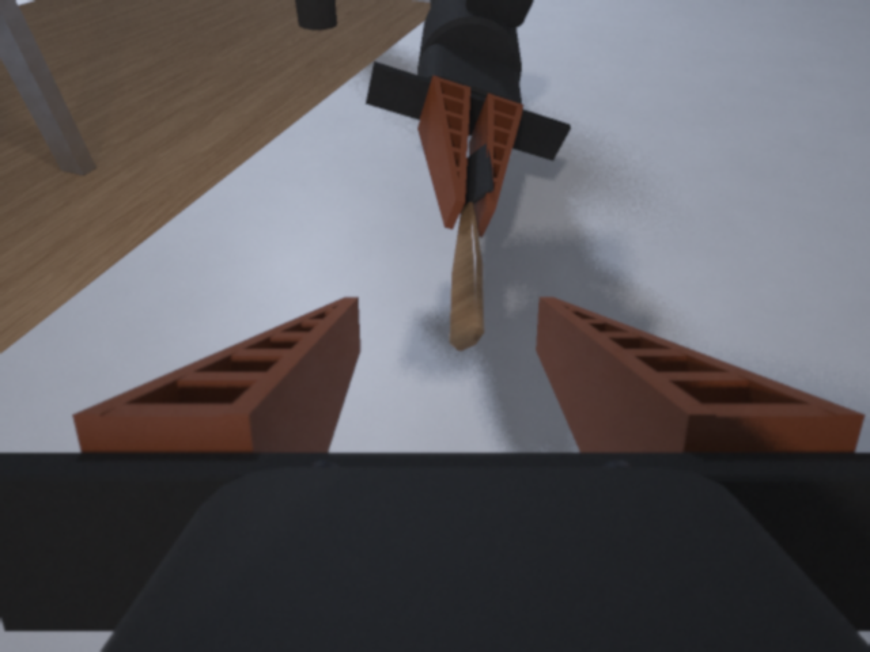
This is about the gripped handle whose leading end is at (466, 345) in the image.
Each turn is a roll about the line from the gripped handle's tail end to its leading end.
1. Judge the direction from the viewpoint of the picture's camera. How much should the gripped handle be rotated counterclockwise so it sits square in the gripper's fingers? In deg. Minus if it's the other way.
31
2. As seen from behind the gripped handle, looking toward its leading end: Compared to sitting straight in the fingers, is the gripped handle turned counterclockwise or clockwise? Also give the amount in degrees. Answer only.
31 degrees counterclockwise
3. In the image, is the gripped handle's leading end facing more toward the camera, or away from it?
toward
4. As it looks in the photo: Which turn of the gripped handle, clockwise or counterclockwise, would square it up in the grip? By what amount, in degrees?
31 degrees counterclockwise
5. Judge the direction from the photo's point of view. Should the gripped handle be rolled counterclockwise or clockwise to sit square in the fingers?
counterclockwise
